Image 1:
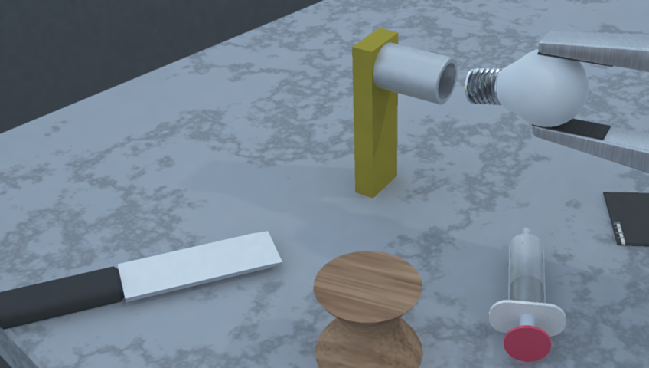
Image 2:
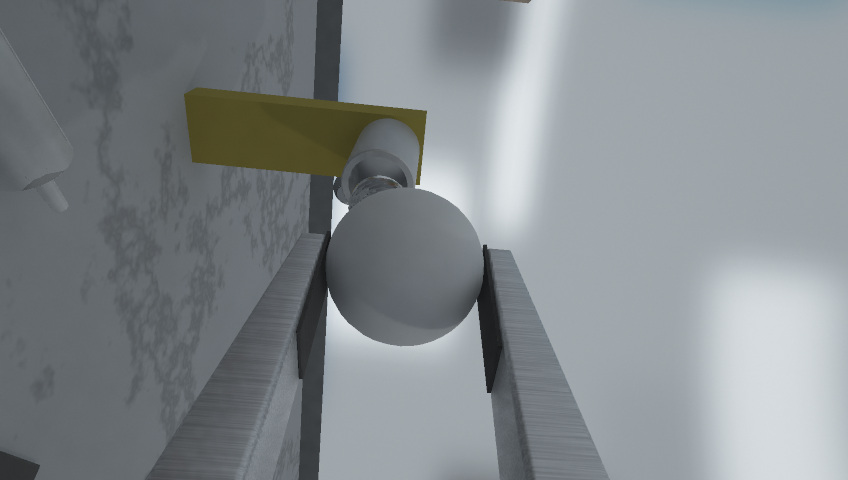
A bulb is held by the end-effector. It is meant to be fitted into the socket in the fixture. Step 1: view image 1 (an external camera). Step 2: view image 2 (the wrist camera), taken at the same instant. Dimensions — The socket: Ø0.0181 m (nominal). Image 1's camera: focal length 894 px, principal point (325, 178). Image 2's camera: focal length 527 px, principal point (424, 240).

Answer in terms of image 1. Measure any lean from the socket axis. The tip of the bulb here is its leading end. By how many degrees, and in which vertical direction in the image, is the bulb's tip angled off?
11.6° down
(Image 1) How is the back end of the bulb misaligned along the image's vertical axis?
Tilted up
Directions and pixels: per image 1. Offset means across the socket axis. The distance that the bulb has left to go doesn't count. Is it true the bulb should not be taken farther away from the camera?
No
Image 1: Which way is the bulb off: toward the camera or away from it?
Toward the camera, 1.2 mm.
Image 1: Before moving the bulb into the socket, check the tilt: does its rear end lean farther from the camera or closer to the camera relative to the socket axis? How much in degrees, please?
Closer, 10.7 deg
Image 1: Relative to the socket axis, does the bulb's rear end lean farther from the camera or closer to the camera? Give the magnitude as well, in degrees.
Closer, 10.7 deg
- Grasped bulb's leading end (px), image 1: (473, 86)
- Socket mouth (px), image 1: (447, 81)
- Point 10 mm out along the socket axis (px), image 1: (466, 86)
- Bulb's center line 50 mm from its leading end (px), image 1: (574, 87)
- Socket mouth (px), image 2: (377, 185)
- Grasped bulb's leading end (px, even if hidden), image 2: (377, 202)
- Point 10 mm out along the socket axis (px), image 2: (373, 198)
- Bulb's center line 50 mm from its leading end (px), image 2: (417, 296)
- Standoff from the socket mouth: 13.7 mm
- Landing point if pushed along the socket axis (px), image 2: (382, 184)
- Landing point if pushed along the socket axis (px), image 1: (446, 79)
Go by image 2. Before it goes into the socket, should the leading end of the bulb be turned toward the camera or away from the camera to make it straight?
toward
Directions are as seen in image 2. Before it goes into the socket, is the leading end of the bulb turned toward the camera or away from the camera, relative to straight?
away
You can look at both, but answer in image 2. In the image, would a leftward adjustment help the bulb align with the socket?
Yes
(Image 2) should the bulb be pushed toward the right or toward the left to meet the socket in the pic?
toward the left
